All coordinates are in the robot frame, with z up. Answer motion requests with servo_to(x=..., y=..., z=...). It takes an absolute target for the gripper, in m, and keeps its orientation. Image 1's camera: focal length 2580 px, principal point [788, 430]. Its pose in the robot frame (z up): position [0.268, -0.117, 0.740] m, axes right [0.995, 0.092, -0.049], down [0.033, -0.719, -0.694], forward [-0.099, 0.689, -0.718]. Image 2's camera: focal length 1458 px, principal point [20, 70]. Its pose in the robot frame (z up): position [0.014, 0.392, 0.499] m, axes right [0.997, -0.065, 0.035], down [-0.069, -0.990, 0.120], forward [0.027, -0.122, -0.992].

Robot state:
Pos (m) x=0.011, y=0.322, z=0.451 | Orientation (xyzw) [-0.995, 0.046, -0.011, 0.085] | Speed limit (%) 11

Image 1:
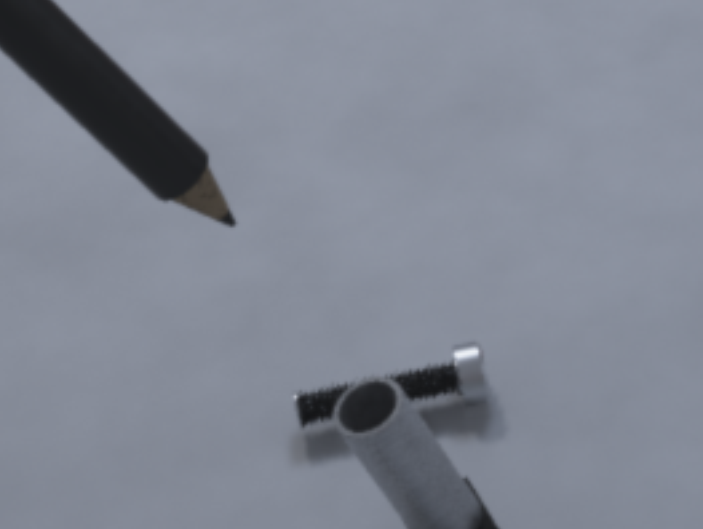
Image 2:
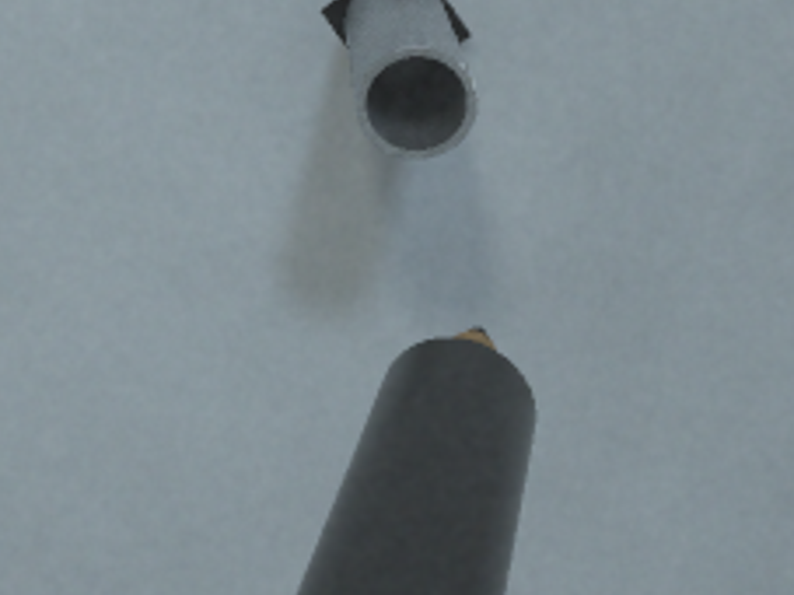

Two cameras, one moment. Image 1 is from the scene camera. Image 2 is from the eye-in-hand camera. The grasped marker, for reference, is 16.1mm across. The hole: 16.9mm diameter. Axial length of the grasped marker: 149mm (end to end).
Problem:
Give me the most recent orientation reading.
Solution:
[-0.995, 0.046, -0.011, 0.085]
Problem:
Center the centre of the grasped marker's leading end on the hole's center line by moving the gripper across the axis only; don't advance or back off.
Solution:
servo_to(x=0.010, y=0.325, z=0.451)
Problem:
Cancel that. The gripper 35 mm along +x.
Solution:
servo_to(x=0.046, y=0.322, z=0.451)
